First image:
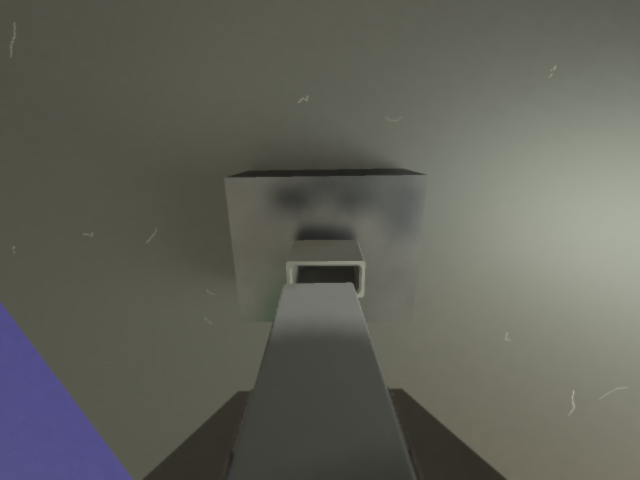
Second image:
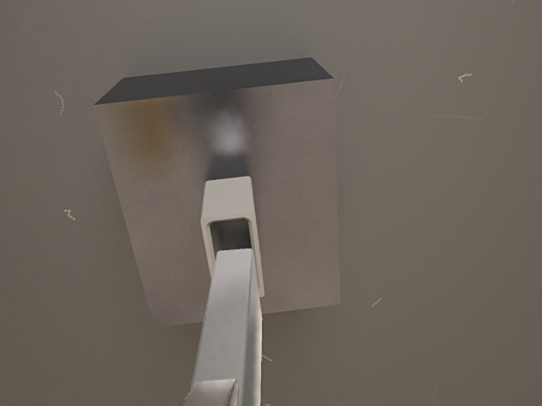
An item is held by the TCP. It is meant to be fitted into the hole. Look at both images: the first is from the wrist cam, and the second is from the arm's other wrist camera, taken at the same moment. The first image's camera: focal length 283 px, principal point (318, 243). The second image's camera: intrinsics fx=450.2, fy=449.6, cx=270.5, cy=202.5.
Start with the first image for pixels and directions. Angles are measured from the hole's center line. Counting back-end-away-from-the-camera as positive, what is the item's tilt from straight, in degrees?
-4 degrees

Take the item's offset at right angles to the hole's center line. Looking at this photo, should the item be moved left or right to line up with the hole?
It should be moved right.

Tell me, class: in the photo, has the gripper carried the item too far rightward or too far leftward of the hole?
It has carried it too far leftward.

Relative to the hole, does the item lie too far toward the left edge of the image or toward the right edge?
It lies too far toward the left edge.

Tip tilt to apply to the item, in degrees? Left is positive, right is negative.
-2°

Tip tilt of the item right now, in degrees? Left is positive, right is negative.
+2°

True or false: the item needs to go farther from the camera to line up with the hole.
False
